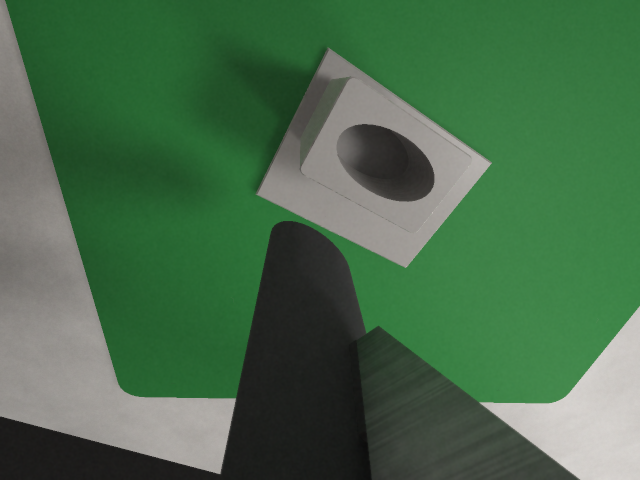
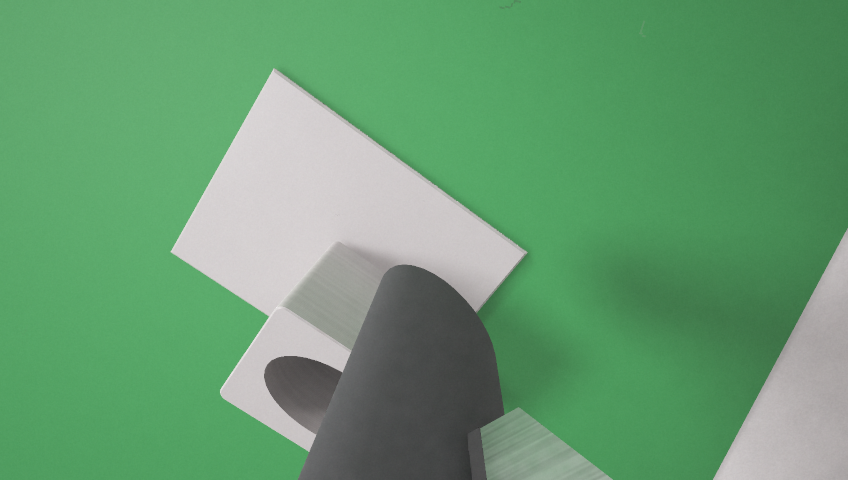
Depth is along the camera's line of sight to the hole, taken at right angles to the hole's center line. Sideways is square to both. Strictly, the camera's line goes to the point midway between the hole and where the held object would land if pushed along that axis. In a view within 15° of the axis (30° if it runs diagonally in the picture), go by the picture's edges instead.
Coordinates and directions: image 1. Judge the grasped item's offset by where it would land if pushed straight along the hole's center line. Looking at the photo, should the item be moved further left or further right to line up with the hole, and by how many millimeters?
Further right, 32 mm

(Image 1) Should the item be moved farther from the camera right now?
No

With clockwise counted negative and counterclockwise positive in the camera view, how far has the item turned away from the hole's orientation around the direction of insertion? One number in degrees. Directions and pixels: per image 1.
-18°
